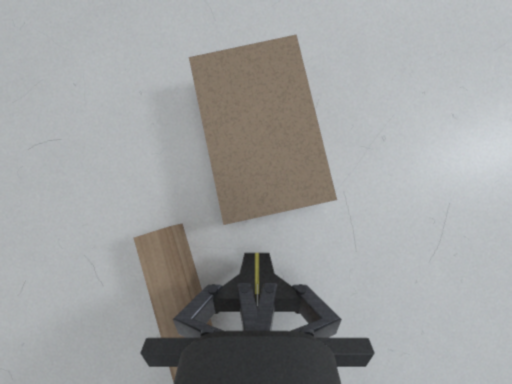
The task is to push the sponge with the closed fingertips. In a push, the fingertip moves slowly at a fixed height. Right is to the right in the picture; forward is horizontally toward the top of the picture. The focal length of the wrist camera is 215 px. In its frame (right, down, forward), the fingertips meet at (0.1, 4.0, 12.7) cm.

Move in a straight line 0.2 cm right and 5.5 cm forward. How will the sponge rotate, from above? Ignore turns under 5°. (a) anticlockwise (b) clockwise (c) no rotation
c
